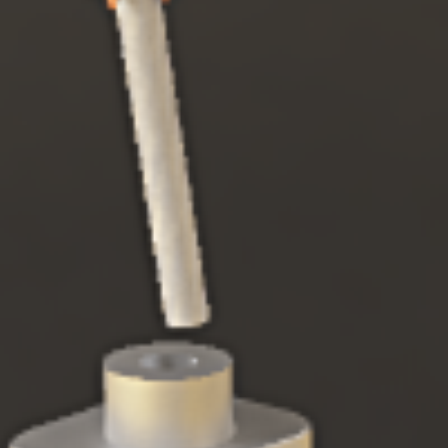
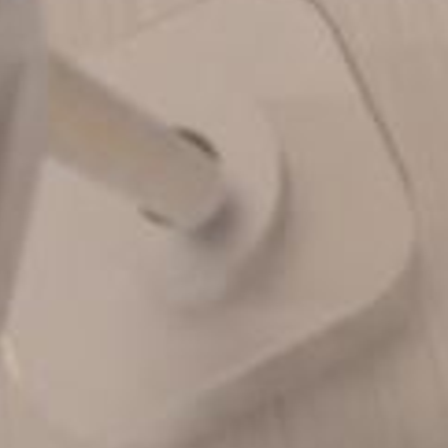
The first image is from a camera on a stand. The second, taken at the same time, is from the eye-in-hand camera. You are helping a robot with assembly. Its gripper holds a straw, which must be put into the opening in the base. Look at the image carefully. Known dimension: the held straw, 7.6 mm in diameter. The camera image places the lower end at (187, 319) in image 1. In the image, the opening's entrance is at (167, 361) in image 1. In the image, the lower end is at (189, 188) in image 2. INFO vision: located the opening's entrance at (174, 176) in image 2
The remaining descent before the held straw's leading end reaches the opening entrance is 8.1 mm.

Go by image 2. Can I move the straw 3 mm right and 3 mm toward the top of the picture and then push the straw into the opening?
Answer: Not yet. That move goes the wrong way. Tilt the straw's top 8° right, pivoting on its lower end. Move the straw 3 mm left and 3 mm toward the top of the picture. Then push it straight in.
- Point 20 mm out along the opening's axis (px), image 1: (163, 251)
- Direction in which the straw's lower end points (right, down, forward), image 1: [0.10, 0.87, 0.48]
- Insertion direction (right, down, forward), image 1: [-0.01, 0.91, 0.41]
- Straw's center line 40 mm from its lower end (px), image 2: (55, 108)
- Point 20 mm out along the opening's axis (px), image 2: (143, 135)
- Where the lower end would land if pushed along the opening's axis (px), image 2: (200, 202)
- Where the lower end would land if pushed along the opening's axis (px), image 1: (189, 363)
